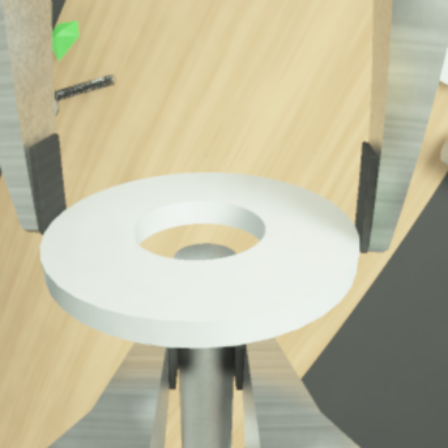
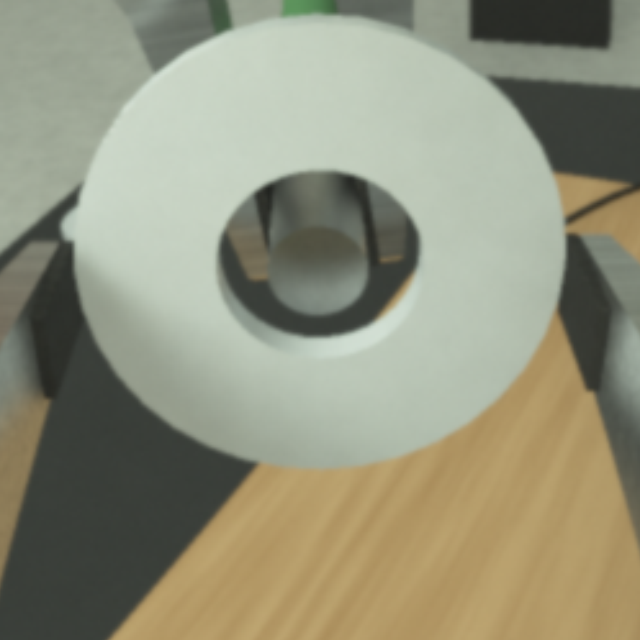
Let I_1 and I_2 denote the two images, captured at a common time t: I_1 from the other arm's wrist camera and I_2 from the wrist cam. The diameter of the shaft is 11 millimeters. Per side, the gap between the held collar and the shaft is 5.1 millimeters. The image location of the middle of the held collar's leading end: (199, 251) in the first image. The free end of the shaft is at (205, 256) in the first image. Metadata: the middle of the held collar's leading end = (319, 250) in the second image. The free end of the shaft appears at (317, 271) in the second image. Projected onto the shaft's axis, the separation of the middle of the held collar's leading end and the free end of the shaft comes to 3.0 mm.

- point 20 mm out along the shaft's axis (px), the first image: (203, 143)
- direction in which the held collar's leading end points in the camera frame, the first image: [0.06, 0.86, 0.51]
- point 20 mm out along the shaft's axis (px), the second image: (319, 372)
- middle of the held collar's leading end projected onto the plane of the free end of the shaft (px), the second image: (319, 237)
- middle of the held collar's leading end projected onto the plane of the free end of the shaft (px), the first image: (200, 268)
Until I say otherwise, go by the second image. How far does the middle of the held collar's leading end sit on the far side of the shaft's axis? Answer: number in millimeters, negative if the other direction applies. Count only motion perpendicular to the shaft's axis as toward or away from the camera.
-4.2
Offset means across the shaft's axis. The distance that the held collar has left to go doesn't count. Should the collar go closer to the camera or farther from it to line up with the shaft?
Farther
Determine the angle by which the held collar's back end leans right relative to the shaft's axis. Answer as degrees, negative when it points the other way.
0
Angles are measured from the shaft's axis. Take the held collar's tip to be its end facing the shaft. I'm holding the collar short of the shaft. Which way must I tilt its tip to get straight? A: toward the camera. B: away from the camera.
A
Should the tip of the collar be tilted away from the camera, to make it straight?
No
